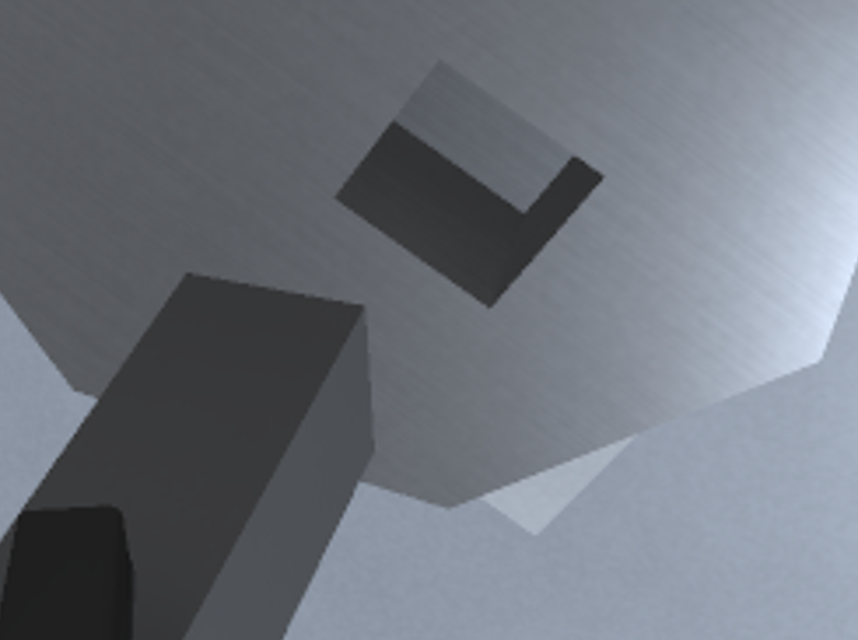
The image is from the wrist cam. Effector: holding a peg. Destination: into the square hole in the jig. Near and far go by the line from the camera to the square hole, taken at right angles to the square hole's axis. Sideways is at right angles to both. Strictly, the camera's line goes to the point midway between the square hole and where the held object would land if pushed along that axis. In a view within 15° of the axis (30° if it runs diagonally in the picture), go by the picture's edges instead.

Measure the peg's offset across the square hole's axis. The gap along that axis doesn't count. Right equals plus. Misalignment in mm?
-5 mm

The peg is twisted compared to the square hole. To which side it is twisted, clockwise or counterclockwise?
Counterclockwise

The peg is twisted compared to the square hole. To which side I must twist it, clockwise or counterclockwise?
Clockwise

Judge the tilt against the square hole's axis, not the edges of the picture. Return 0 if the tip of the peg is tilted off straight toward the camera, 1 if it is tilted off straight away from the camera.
0

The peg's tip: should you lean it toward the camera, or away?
away

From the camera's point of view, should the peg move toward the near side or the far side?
Toward the near side.

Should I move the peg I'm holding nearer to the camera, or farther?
I should move it nearer.

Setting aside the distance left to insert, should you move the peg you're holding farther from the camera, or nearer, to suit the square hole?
Nearer

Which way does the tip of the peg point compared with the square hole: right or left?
Right
